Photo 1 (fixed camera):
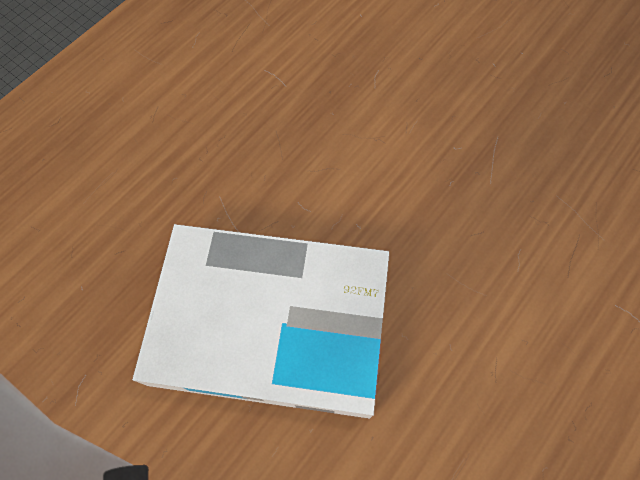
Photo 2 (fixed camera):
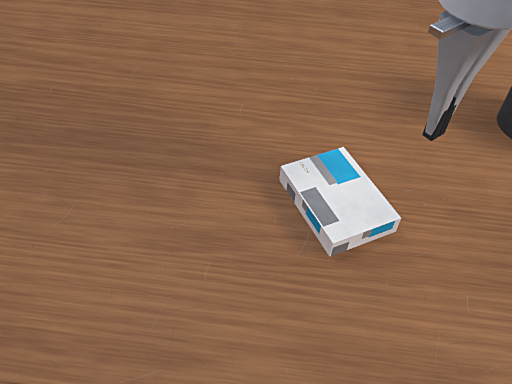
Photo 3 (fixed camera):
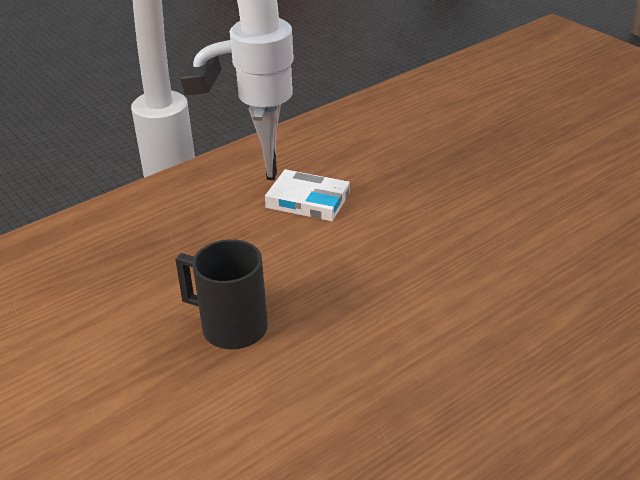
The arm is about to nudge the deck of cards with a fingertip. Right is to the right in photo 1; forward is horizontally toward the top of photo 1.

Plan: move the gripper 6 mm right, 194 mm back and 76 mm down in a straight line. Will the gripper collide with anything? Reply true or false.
true
